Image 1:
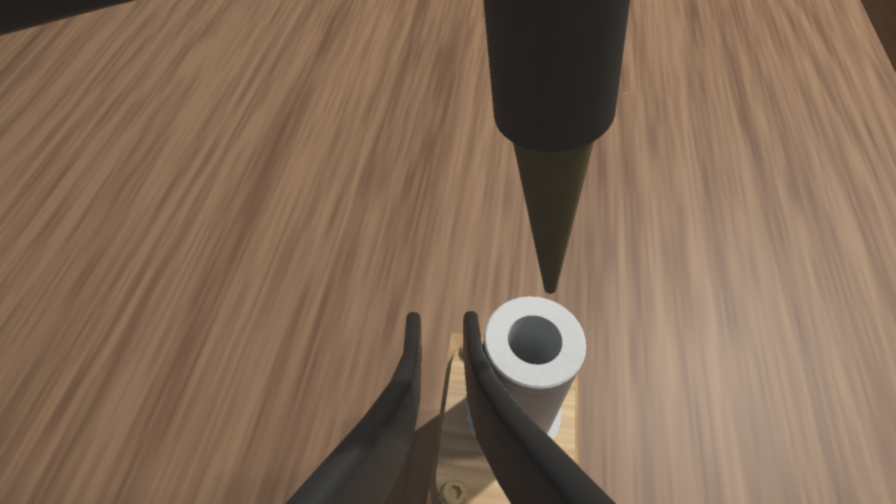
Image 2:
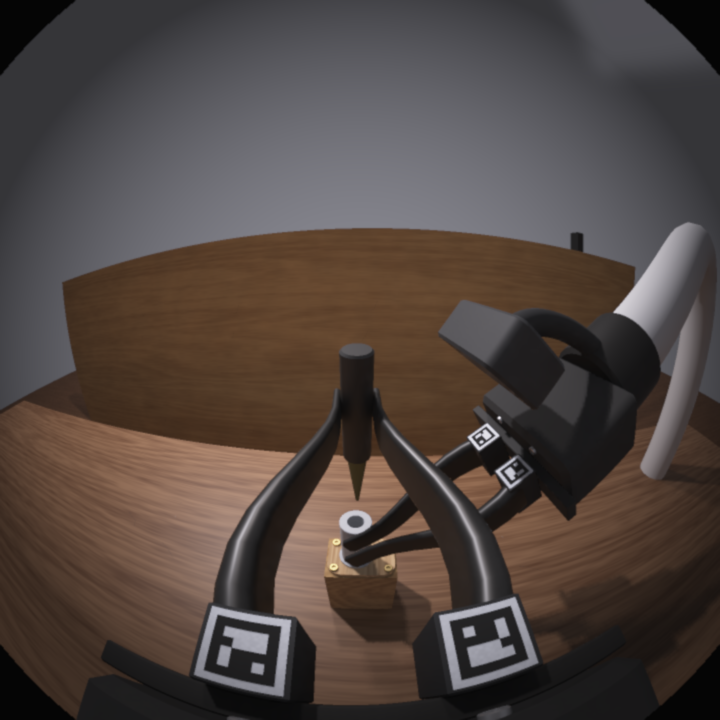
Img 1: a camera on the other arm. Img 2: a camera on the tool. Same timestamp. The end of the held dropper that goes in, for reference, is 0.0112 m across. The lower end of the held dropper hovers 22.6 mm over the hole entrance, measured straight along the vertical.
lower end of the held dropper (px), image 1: (550, 288)
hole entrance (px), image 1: (535, 339)
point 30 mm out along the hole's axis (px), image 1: (559, 258)
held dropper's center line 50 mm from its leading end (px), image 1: (554, 46)
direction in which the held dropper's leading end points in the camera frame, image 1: [0.13, 0.58, 0.80]
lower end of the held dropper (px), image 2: (357, 499)
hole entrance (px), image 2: (355, 521)
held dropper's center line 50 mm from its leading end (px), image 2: (357, 441)
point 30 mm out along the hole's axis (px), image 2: (354, 490)
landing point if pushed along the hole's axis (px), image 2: (357, 522)
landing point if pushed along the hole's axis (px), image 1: (532, 345)
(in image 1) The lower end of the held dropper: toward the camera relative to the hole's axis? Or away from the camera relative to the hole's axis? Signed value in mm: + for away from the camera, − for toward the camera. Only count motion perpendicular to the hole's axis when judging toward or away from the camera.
-1
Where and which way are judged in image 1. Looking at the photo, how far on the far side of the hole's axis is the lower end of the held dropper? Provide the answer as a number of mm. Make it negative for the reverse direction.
-1
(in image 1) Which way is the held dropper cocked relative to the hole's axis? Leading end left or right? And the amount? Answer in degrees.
right, 8°
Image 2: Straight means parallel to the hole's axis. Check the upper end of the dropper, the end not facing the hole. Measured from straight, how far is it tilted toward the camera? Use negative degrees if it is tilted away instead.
9°
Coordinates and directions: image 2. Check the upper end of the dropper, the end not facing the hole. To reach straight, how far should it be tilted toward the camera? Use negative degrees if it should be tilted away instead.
-9°
